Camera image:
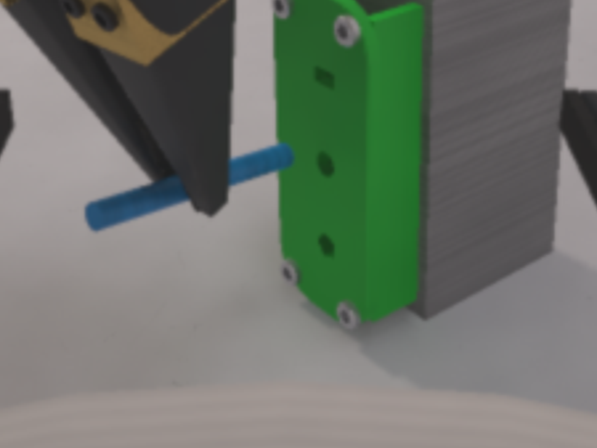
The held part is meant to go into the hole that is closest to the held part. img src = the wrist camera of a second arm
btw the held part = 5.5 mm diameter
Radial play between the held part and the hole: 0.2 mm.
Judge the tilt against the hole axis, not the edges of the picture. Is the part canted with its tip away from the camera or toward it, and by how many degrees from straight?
Tip away from the camera, 12°

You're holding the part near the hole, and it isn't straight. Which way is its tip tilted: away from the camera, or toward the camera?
away

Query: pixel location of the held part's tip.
(284, 155)

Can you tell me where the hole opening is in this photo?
(325, 164)

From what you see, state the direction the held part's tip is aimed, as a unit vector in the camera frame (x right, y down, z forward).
[0.69, -0.13, 0.71]

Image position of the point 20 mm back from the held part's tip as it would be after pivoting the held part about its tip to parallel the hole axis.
(206, 184)

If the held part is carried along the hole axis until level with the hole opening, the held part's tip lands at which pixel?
(313, 144)
